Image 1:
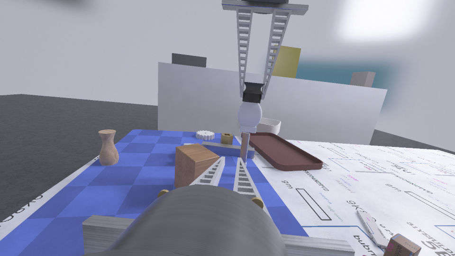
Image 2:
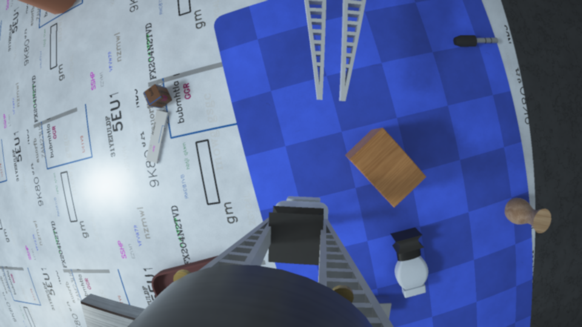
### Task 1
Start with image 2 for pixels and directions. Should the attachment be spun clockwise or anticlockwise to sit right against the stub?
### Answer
clockwise

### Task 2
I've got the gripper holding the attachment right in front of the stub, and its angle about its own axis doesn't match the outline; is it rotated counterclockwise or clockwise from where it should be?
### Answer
It's rotated 19.8° counterclockwise from where it should be.

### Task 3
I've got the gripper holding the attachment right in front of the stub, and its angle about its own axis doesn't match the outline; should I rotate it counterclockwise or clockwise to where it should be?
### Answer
Rotate it 19.8° clockwise.

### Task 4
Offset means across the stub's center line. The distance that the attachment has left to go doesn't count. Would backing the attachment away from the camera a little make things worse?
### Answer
No

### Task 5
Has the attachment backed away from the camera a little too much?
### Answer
No

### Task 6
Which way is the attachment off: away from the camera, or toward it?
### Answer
toward

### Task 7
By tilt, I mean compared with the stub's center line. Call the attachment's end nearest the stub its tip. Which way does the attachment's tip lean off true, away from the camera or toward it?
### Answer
Toward

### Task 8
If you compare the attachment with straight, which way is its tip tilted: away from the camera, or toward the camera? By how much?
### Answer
Toward the camera, 1.9 degrees

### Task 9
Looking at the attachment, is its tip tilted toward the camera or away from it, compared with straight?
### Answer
toward
